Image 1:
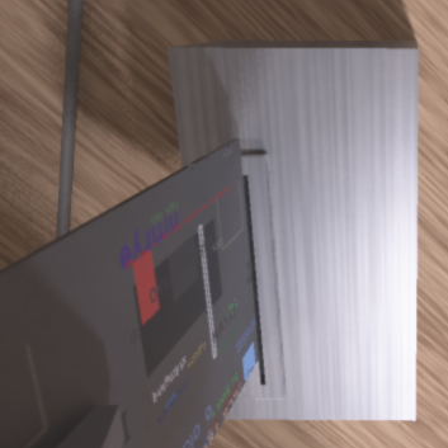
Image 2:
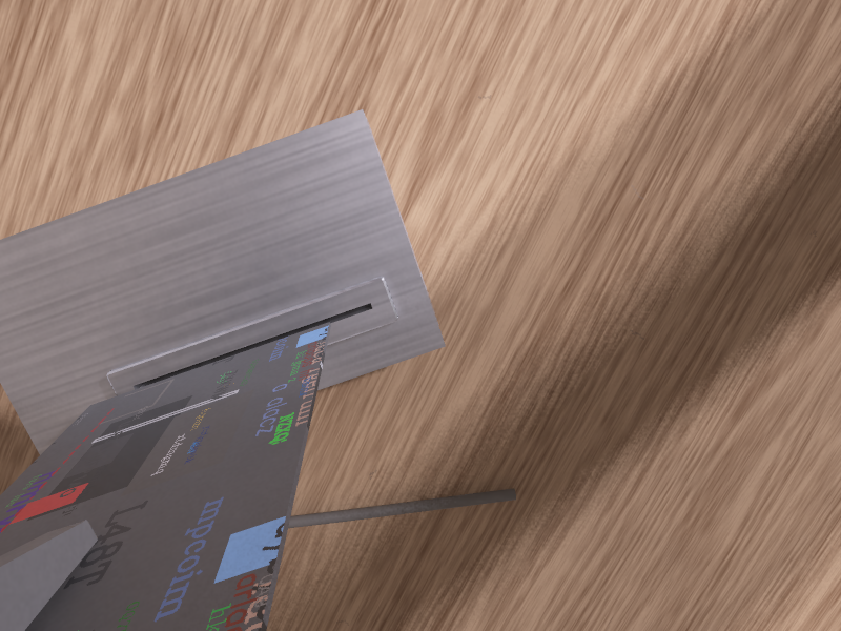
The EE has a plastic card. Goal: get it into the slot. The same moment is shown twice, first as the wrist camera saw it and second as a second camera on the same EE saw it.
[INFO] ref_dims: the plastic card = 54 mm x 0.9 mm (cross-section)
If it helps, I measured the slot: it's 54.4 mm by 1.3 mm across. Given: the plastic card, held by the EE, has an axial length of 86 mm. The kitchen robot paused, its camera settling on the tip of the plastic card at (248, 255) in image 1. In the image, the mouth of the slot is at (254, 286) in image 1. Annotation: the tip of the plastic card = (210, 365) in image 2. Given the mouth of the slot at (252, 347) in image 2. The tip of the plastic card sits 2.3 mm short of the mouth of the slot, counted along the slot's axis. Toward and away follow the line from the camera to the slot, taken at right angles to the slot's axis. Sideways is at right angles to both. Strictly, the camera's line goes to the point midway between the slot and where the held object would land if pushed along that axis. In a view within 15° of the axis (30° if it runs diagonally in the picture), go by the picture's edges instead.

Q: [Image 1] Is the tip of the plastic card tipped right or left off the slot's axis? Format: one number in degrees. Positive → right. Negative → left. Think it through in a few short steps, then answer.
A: Tip at (248, 255)
50 mm back along its center line: (132, 389)
If it were straight, that would be at (156, 391)
The difference has a component of 21.2 px left
At about 7.06 px/mm, that's 21.2 / 7.06 = 3.0 mm
Its tail end leans asin(3.0 / 50) = 3° that way, so its tip points right
Answer: 3

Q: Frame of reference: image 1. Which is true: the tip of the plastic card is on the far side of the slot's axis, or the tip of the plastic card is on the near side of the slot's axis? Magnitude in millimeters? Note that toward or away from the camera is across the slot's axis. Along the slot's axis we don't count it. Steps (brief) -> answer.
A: Image 1: tip at (248, 255), slot at (254, 286)
Image 2: tip at (210, 365), slot at (252, 347)
Let g be the gap along the axis, d the offset away from image 1's camera, and s the offset to the right in image 1
s ≈ -5.0 mm
In image 1 it looks -5.5 mm out along the axis: 0.5 g + 0.87 d + 0.03 s = -5.5
In image 2 it looks 8.0 mm out along the axis: 0.35 g - 0.39 d - 0.85 s = 8.0
Solving: g = 2.4 mm, d = -7.5 mm
Answer: near side, 7.5 mm

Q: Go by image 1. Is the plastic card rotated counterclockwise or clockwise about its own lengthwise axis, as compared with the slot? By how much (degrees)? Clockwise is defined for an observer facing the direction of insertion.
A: 0°

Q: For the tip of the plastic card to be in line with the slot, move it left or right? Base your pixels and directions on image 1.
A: right
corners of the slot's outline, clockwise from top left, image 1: (242, 179), (248, 179), (265, 381), (260, 381)
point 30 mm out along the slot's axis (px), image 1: (213, 358)
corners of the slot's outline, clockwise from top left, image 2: (137, 384), (366, 304), (368, 310), (139, 389)
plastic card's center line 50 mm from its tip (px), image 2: (117, 503)
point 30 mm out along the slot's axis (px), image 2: (214, 398)
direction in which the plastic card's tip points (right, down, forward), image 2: [-0.07, -0.30, 0.95]
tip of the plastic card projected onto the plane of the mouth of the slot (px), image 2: (213, 361)
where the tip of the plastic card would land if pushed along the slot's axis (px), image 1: (250, 251)
